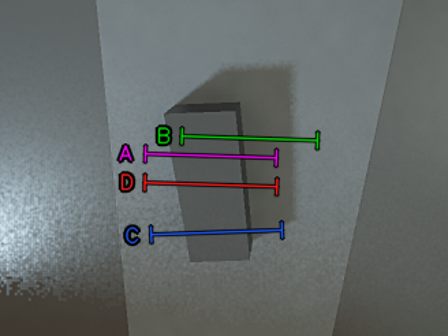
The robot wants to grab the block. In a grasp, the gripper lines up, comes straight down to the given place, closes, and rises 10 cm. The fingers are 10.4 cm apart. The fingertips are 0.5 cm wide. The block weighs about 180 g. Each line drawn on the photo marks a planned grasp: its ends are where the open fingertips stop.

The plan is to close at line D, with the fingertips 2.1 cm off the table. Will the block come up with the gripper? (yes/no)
yes
